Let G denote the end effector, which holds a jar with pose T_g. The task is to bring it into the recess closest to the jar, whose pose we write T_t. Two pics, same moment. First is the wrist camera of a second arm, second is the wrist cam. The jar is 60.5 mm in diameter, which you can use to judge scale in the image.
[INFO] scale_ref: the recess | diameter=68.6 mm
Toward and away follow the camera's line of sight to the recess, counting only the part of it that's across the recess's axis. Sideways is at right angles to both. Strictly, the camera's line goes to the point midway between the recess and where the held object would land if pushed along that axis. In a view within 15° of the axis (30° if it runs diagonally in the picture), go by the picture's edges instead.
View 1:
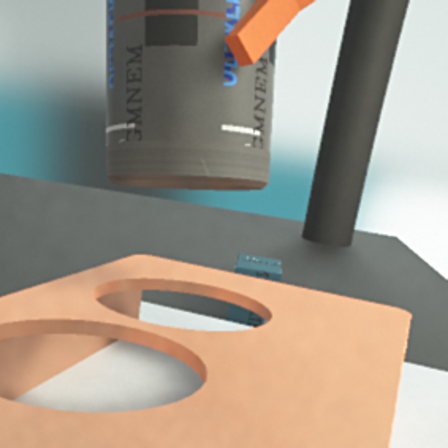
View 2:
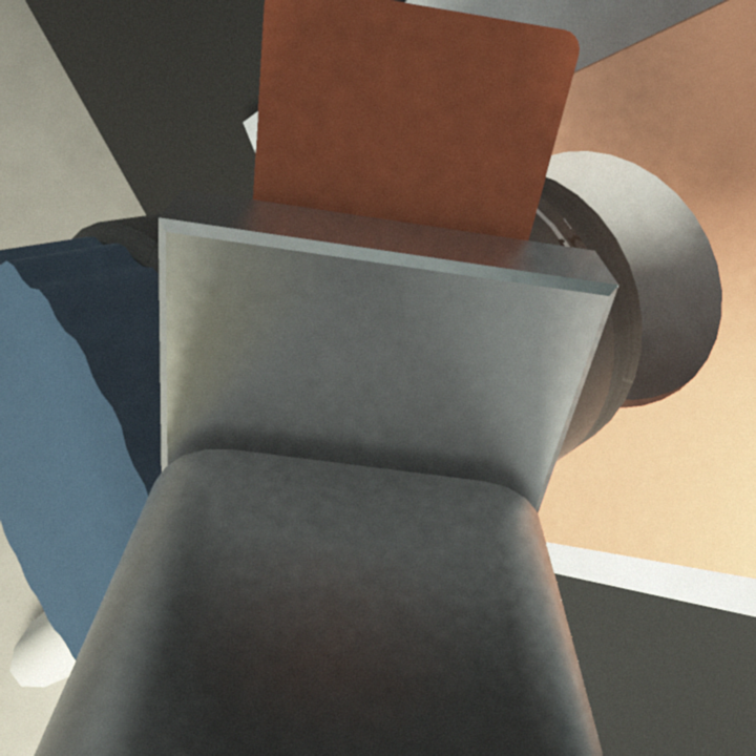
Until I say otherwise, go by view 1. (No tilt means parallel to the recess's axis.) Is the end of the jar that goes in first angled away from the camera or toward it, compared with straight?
toward

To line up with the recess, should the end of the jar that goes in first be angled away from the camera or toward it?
away

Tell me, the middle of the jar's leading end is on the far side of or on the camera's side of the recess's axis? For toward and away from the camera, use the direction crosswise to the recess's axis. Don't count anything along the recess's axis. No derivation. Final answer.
far side

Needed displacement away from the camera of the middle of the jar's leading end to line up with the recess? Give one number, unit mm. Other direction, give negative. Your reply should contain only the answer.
-11.7

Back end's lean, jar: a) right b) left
b
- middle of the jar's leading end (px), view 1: [188, 186]
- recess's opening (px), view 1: [183, 301]
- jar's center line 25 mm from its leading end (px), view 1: [189, 114]
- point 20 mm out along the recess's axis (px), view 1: [190, 249]
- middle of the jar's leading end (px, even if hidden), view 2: [507, 316]
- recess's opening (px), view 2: [585, 287]
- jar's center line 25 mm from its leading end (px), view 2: [430, 345]
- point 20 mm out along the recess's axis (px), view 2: [540, 316]
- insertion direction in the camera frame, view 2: [0.71, -0.42, 0.56]
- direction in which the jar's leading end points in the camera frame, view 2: [0.70, -0.28, 0.66]
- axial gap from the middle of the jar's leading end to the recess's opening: 41.3 mm
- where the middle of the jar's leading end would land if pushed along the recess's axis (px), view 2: [610, 253]
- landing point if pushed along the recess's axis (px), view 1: [175, 292]

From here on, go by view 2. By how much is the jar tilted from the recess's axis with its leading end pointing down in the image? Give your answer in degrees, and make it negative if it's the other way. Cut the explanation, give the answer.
6
